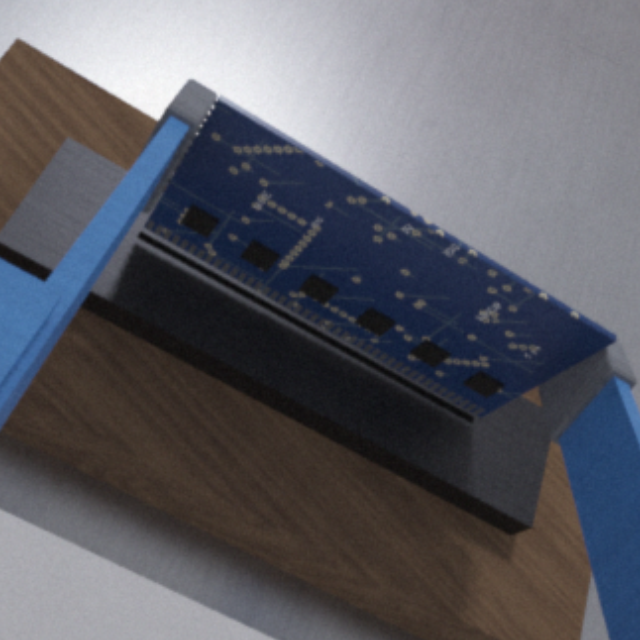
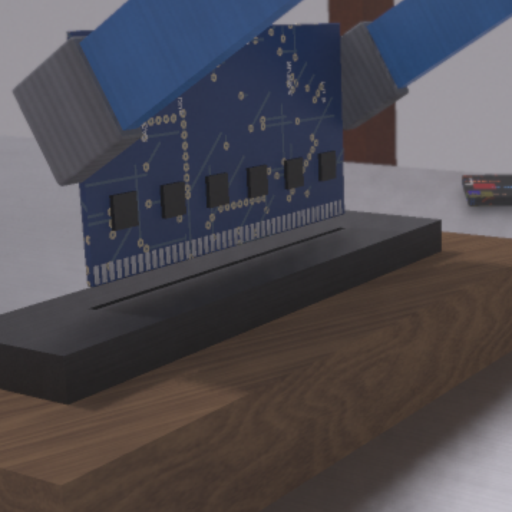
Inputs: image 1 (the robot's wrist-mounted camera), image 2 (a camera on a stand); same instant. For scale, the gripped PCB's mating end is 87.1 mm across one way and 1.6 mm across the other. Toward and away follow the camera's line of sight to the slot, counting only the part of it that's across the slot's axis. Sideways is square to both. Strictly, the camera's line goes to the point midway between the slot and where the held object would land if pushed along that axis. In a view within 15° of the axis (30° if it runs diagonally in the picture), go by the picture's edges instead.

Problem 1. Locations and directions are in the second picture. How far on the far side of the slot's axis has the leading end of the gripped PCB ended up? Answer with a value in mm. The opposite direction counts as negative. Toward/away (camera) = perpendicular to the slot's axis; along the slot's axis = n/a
0.0
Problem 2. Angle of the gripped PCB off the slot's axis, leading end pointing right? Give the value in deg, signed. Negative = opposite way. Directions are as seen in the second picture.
0
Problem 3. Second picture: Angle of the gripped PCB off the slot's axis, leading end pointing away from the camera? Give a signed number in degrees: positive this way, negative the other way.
-1
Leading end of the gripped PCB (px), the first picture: [320, 324]
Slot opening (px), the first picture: [313, 331]
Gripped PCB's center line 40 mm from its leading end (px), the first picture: [408, 242]
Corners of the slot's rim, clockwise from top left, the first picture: [147, 234], [468, 413], [466, 420], [143, 241]
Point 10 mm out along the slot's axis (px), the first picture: [331, 313]
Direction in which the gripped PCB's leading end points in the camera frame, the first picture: [-0.45, 0.43, 0.78]
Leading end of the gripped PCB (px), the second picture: [234, 245]
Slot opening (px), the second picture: [235, 262]
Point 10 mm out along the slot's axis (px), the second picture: [233, 218]
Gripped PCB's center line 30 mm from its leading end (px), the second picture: [227, 109]
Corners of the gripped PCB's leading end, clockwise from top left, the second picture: [95, 284], [335, 215], [340, 215], [101, 285]
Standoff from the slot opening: 3.9 mm
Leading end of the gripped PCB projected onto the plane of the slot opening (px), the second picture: [235, 262]
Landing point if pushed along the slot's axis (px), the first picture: [313, 331]
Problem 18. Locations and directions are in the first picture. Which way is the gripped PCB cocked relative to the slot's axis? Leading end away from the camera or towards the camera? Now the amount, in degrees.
0°
